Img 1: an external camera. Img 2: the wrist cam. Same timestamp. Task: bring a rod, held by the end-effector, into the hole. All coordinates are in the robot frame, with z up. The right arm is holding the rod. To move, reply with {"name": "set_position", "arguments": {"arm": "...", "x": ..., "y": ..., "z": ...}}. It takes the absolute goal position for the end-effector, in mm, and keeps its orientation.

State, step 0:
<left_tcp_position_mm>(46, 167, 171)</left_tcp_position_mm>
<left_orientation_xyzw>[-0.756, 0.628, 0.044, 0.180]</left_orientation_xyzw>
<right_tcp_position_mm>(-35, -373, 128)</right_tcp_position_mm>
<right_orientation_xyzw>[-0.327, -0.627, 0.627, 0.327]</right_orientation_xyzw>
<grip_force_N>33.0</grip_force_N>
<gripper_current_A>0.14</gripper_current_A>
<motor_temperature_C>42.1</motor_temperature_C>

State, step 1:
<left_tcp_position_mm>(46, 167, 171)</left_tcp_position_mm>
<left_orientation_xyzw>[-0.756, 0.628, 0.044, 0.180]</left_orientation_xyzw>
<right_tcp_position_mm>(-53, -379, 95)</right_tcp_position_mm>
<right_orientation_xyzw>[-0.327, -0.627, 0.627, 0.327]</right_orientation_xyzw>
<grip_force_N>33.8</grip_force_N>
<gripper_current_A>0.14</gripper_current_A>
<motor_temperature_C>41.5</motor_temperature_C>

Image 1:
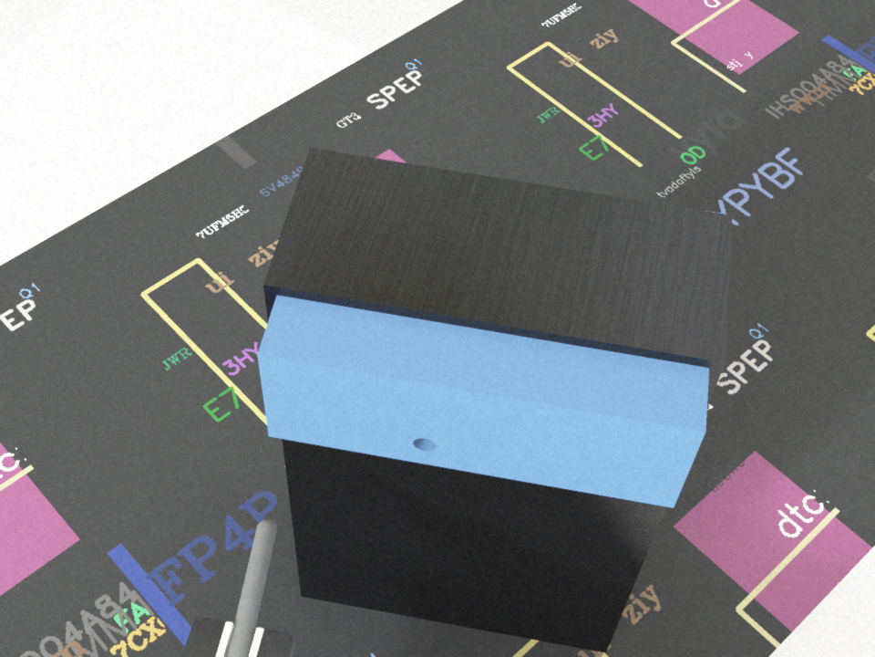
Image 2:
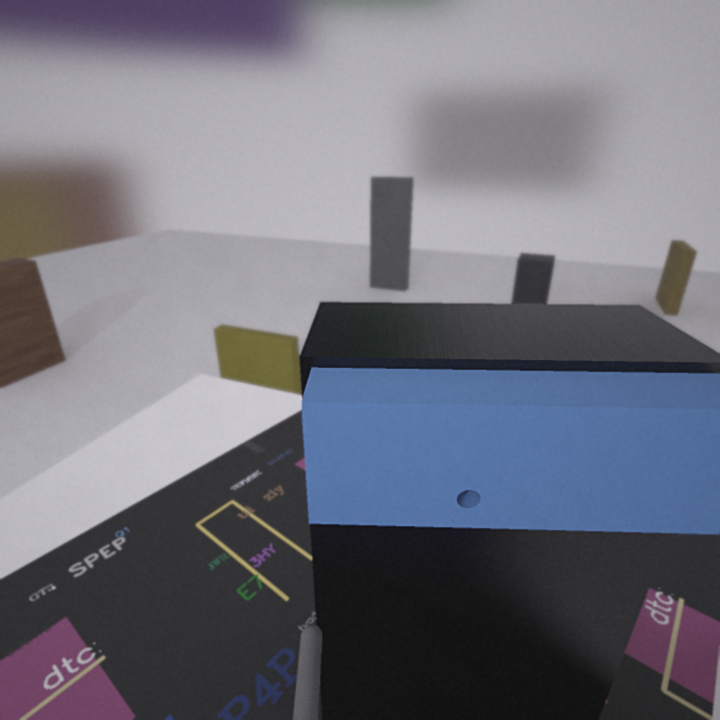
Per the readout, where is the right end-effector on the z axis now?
95
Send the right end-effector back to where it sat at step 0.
{"name": "set_position", "arguments": {"arm": "right", "x": -35, "y": -373, "z": 128}}
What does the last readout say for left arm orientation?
[-0.756, 0.628, 0.044, 0.180]
